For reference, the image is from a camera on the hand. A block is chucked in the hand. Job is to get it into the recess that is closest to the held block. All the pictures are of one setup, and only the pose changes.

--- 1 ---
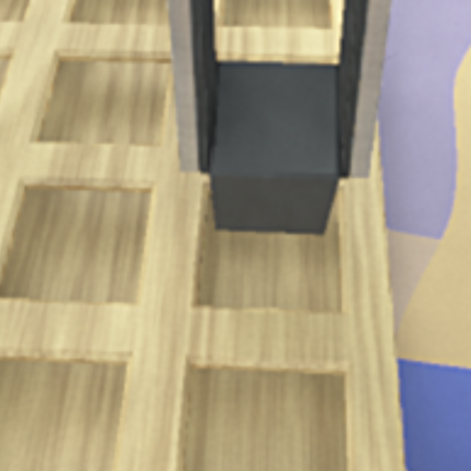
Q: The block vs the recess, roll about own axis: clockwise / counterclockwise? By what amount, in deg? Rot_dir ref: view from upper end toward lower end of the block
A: 0 deg

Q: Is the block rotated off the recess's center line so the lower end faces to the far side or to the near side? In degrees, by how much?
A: far side, 18 deg

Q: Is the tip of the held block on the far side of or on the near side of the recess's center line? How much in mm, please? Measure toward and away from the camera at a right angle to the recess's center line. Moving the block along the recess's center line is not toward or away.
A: far side, 6 mm

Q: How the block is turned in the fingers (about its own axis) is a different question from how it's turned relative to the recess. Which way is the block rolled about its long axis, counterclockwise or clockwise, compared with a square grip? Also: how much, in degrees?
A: 0 deg

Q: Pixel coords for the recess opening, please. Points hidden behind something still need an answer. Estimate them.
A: (271, 244)

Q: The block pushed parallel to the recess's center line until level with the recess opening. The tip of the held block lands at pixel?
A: (270, 218)

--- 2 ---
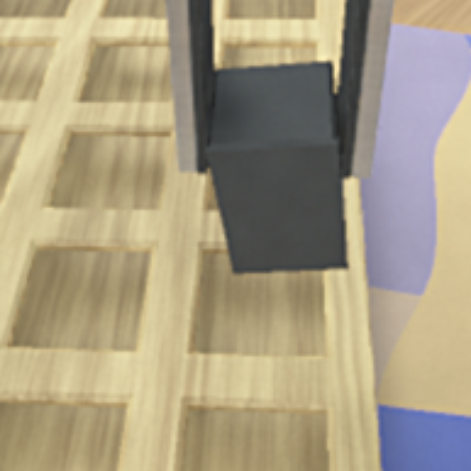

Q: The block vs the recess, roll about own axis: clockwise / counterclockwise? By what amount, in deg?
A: 0 deg

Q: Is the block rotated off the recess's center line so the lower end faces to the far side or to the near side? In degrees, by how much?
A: 0 deg

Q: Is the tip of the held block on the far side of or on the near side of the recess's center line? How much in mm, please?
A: near side, 8 mm

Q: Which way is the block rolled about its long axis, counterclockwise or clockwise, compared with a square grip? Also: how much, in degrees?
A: 0 deg

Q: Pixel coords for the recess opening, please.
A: (261, 296)

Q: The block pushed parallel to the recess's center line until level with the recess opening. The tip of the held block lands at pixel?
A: (290, 327)

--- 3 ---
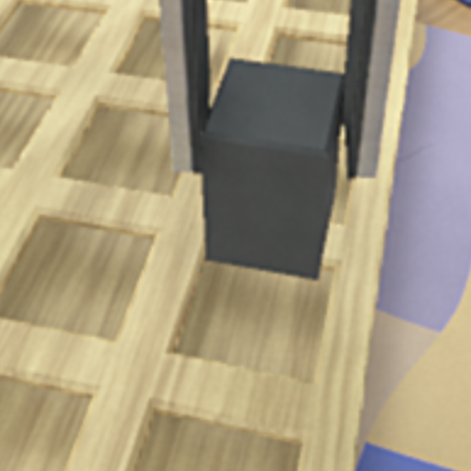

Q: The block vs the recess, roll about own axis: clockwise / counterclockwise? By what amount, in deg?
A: 0 deg

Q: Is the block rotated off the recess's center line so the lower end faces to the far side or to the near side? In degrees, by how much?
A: 0 deg

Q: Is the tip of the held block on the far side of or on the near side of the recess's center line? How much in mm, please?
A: far side, 2 mm

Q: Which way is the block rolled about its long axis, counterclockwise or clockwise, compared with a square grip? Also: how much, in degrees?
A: clockwise, 10 deg

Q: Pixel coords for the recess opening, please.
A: (257, 304)

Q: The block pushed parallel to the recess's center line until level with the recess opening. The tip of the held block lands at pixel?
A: (270, 296)

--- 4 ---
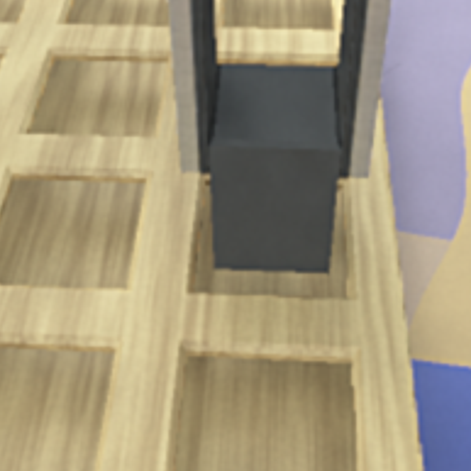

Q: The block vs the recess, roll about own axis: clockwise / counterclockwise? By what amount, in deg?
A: 0 deg

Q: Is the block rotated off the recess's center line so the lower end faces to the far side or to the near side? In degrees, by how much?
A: 0 deg

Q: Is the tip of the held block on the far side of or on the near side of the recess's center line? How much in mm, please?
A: 0 mm

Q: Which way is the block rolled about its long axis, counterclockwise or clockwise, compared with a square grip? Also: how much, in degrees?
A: 0 deg

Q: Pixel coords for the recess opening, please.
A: (272, 230)

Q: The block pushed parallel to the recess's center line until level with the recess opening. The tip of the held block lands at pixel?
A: (272, 230)

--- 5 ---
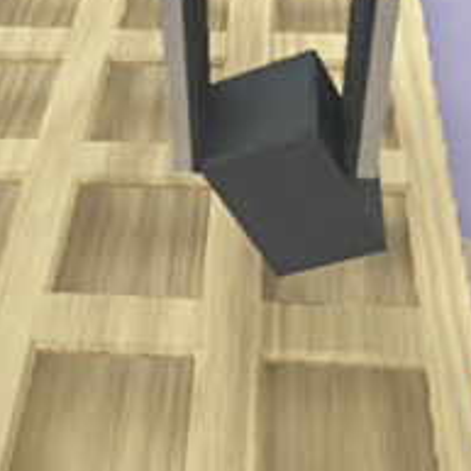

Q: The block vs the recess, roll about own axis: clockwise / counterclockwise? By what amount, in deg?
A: 0 deg

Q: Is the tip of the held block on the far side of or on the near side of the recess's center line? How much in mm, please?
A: near side, 2 mm

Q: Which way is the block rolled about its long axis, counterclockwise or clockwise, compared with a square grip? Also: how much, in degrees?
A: 0 deg

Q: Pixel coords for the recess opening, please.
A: (340, 239)

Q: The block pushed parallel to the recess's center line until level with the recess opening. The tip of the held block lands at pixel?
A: (329, 244)

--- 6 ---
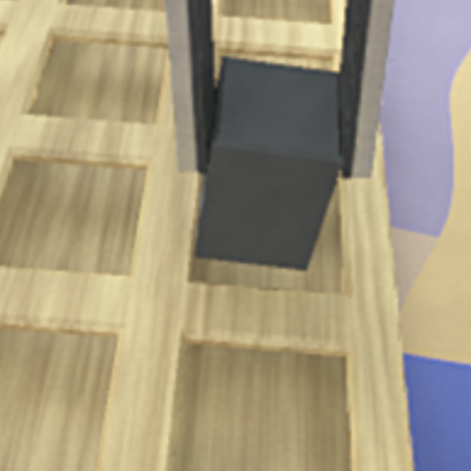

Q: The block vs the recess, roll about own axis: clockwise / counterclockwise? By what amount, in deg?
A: 0 deg

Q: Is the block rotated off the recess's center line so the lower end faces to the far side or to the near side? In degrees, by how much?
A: far side, 2 deg

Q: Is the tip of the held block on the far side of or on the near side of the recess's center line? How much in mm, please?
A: near side, 2 mm

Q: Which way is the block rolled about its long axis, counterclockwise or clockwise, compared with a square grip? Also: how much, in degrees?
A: 0 deg

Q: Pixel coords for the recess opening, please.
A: (271, 223)

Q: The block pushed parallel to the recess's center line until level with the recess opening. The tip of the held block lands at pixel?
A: (251, 230)
